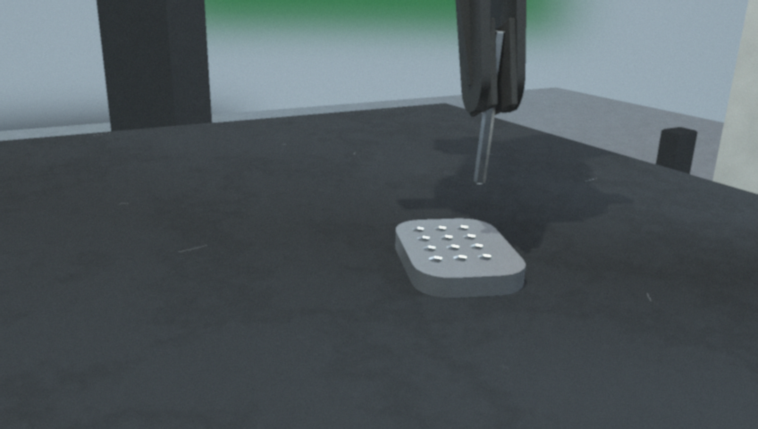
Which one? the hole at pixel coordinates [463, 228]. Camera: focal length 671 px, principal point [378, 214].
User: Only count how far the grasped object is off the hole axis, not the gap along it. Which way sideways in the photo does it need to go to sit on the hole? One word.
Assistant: left
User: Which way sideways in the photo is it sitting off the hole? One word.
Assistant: right
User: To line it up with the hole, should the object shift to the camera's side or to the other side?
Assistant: the other side
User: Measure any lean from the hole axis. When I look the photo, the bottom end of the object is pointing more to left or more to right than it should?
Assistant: left
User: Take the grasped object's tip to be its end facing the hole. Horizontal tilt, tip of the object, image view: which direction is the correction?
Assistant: Right
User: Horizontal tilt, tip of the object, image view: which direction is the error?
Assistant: Left
